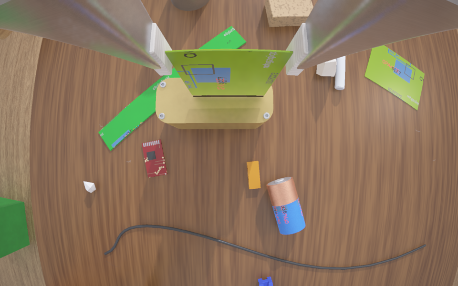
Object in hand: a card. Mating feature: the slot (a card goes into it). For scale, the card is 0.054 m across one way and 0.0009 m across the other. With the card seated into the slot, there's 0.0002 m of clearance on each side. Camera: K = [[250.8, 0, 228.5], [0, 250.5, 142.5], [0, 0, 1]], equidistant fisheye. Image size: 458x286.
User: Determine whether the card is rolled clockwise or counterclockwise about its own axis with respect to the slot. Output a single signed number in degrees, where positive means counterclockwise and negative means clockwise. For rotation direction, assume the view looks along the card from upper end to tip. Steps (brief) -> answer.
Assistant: Across its tip, its midline runs from (194, 94) to (262, 94)
Matched to the slot, that would run from (194, 94) to (262, 94)
So it's rolled about 0°
Answer: 0
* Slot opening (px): (228, 96)
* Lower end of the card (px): (228, 94)
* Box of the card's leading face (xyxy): [194, 94, 262, 95]
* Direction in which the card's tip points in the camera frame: [-0.01, 0.03, 1.00]
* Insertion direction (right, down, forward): [0.00, 0.03, 1.00]
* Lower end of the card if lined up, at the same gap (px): (228, 94)
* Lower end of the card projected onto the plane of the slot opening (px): (228, 96)
